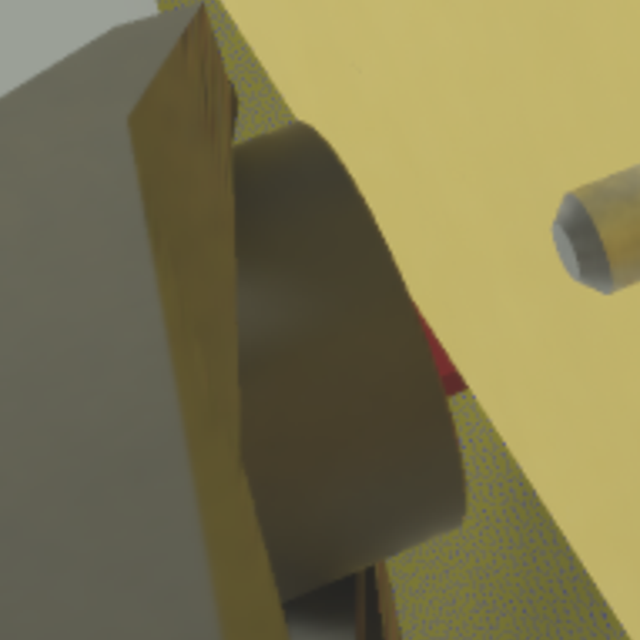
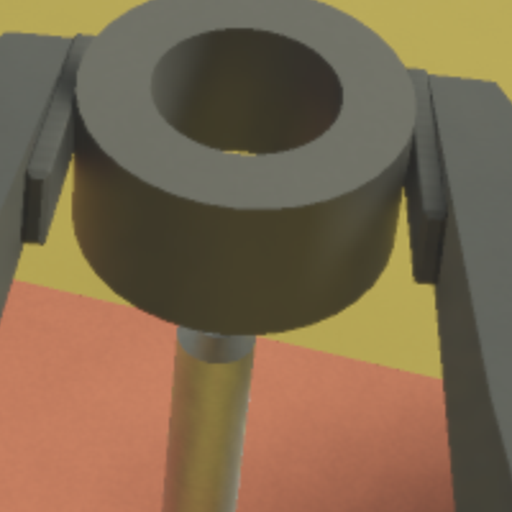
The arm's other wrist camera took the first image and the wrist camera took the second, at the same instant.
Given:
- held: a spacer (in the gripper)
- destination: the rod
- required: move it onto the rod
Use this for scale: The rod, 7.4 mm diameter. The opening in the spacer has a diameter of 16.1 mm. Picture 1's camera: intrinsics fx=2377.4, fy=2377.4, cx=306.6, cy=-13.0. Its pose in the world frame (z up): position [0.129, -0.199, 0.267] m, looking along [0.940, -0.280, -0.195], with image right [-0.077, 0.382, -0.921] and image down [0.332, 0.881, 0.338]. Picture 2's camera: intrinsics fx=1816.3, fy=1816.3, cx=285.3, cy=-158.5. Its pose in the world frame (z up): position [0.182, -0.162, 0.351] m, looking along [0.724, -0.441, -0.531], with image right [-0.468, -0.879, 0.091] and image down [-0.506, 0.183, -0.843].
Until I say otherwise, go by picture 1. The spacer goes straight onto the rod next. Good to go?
Yes. It's lined up and straight, so guide it straight on.
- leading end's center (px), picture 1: (377, 321)
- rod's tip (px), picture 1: (565, 252)
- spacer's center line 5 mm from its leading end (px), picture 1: (307, 349)
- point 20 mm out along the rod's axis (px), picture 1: (289, 362)
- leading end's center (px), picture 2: (234, 214)
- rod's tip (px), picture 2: (218, 320)
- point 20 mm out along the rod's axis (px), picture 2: (234, 156)
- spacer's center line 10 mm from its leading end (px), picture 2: (243, 127)
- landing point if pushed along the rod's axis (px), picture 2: (223, 323)
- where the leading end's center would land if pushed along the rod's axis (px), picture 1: (565, 246)
